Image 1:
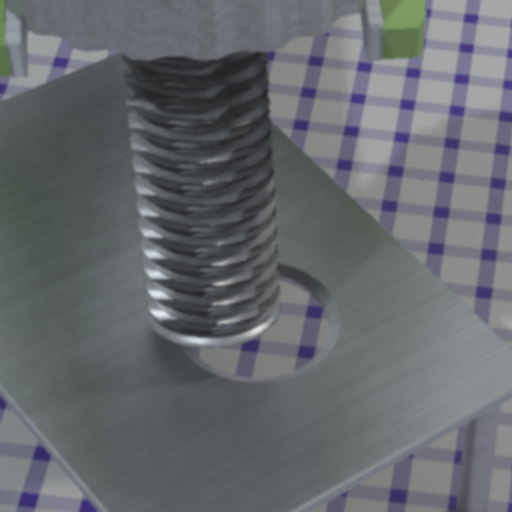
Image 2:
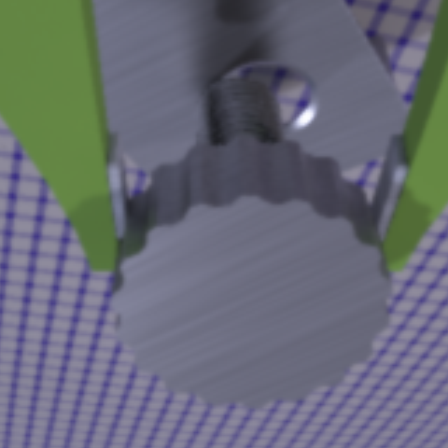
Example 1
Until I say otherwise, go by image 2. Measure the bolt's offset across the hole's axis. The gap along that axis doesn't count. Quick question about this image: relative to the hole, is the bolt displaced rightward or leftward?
It's displaced leftward.
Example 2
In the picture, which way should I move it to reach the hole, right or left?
right
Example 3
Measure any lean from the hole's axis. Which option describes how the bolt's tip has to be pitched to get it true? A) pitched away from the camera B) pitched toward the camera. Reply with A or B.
B
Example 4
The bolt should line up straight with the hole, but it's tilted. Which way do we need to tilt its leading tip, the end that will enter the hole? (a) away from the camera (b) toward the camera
b
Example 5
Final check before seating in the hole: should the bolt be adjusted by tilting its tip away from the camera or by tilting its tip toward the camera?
It should be adjusted by tilting its tip 15° toward the camera.
